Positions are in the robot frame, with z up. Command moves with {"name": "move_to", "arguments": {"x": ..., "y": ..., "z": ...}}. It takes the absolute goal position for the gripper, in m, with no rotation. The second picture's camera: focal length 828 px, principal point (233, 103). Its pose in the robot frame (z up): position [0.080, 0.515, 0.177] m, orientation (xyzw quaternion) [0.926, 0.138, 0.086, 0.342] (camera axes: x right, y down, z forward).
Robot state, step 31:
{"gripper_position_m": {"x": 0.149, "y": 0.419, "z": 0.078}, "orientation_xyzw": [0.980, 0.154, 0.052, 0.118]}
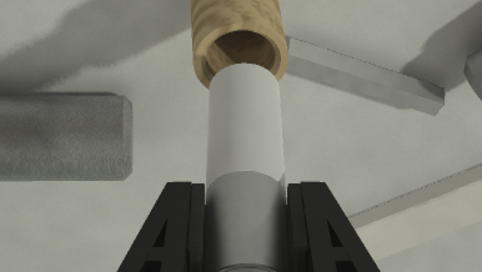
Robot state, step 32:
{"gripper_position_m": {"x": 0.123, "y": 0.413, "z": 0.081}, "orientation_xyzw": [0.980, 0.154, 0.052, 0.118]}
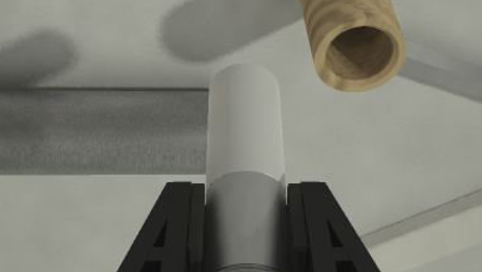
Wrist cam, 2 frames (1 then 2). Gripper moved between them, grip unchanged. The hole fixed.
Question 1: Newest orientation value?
[0.980, 0.154, 0.052, 0.118]
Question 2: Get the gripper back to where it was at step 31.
{"name": "move_to", "arguments": {"x": 0.149, "y": 0.419, "z": 0.078}}
